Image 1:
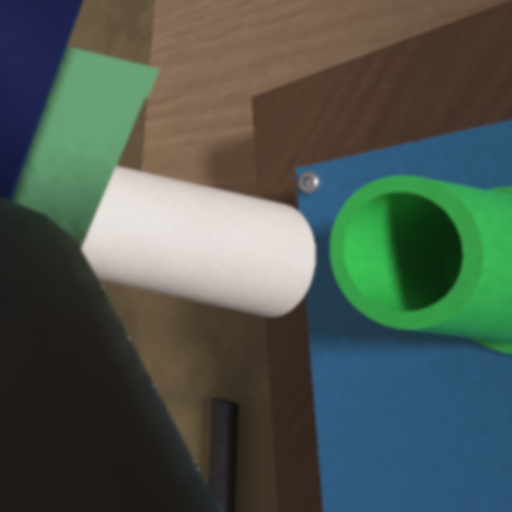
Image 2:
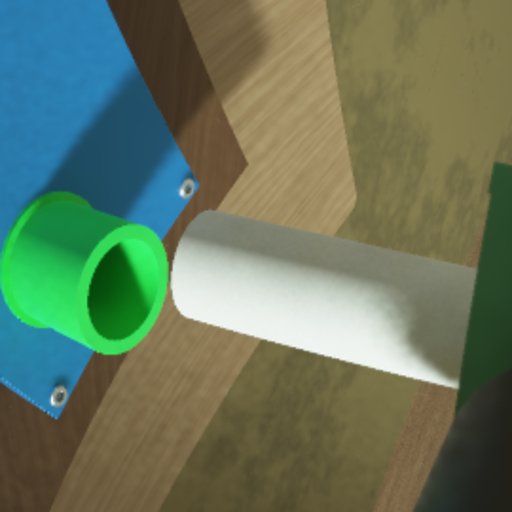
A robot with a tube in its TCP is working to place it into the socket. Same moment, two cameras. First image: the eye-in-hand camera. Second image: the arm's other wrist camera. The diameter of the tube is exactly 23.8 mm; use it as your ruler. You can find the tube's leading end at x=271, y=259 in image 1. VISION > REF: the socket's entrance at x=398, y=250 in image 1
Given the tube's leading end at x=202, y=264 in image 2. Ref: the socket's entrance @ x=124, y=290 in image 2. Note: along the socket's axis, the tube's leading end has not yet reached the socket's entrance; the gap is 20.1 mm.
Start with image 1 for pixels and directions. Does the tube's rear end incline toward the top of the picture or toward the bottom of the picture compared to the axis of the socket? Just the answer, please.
Up
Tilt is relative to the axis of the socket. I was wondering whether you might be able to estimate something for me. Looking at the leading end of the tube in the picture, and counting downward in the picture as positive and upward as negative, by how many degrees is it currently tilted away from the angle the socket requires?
+3°
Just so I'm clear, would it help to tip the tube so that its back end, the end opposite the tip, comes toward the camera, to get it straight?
Yes
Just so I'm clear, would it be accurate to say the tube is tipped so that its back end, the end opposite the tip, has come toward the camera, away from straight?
No
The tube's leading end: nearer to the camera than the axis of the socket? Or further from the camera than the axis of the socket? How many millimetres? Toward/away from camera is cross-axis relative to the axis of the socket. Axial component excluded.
Further, 9.9 mm
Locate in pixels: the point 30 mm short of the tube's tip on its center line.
x=136, y=229
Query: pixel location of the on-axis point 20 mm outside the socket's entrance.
x=315, y=237
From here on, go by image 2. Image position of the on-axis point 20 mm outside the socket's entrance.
x=183, y=314
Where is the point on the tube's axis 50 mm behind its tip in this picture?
x=412, y=315
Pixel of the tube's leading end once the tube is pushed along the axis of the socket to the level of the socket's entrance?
x=142, y=243
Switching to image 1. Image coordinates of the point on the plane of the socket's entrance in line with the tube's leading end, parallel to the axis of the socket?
x=350, y=271
